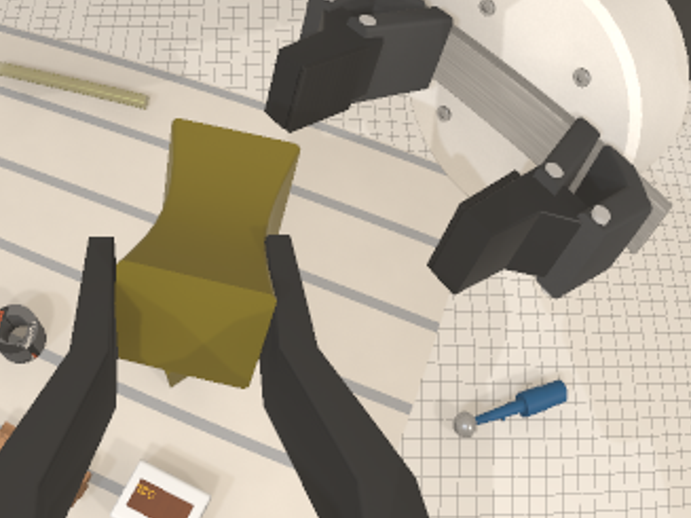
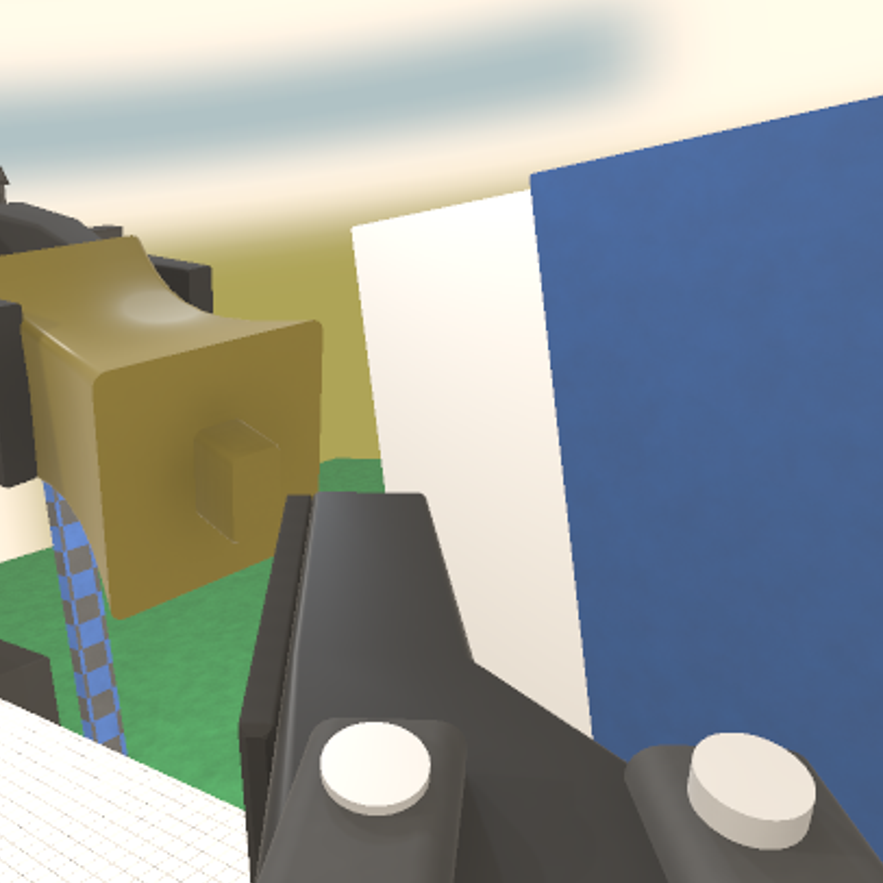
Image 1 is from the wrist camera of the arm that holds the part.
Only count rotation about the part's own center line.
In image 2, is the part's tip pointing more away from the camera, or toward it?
Toward
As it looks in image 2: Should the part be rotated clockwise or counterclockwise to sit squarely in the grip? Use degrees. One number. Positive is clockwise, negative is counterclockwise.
+5
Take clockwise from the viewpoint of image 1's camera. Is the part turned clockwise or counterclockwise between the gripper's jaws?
Clockwise
